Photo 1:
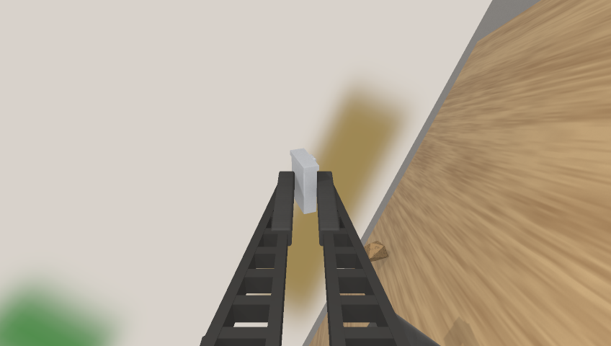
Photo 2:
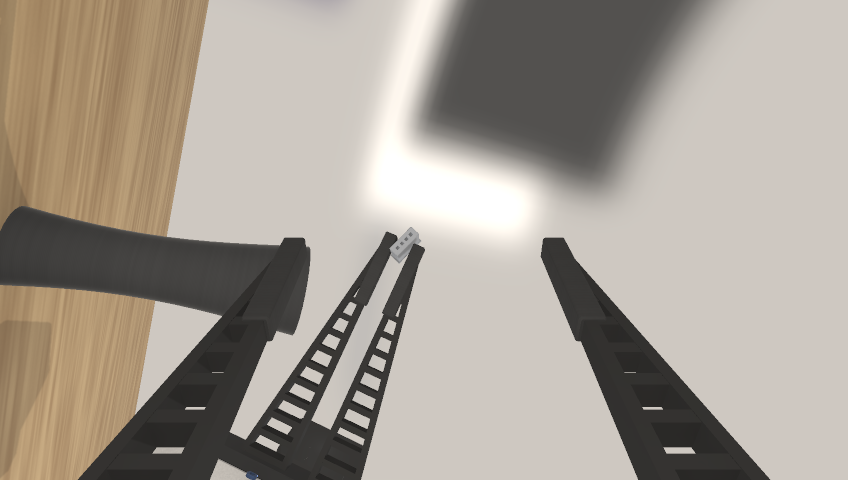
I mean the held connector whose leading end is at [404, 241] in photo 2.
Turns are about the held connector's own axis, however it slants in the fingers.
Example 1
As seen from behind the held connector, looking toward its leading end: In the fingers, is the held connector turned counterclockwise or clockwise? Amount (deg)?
20° counterclockwise

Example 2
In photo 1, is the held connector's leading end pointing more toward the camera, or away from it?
Away
